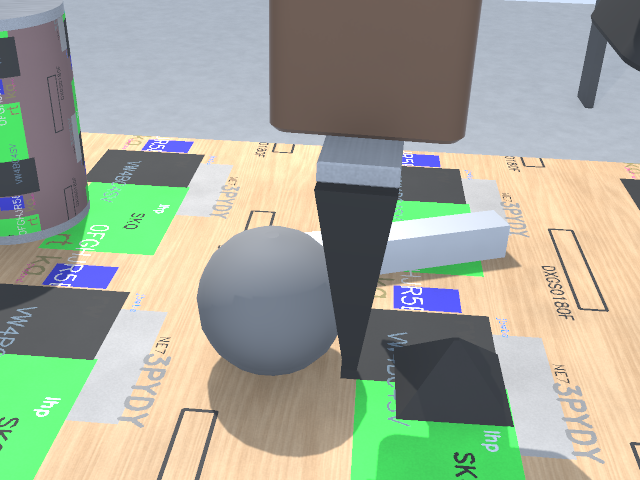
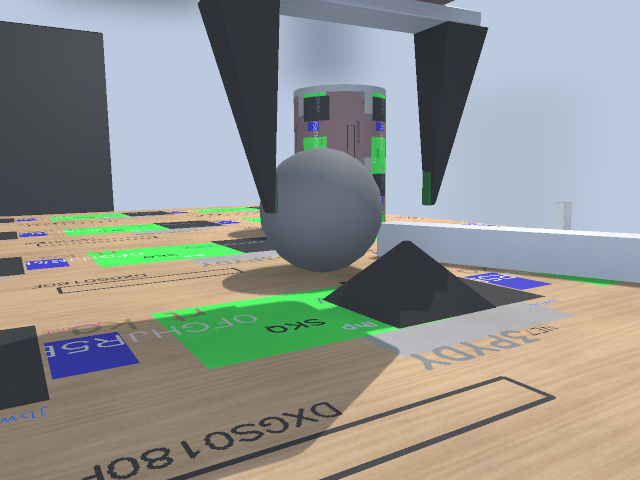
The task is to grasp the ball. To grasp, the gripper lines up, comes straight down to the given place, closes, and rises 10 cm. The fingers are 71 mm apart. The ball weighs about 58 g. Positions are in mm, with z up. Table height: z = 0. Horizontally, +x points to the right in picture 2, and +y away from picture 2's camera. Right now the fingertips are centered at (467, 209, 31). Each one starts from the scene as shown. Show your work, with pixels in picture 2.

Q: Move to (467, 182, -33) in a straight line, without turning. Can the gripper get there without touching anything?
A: Path of the gripper's tip: (356, 208) to (360, 386)
Height above the table: 31 mm to -33 mm
After 34 mm, a finger hits the table at (275, 304).
Answer: No.

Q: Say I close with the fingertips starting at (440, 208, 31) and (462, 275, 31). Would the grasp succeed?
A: Open fingertips: (289, 210) and (338, 201)
Their height above the table: 31 mm
Way in: clear.
The fingers overlap it by 26 mm from their tips.
Width at the pads: 56 mm
Once gripped, the pads press on it about 10° from head-on.
Weight: about 58 g
Center of mass: (321, 210), 2 mm horizontally from the middle of where it's gripped
The pads can hold that.
Answer: Yes
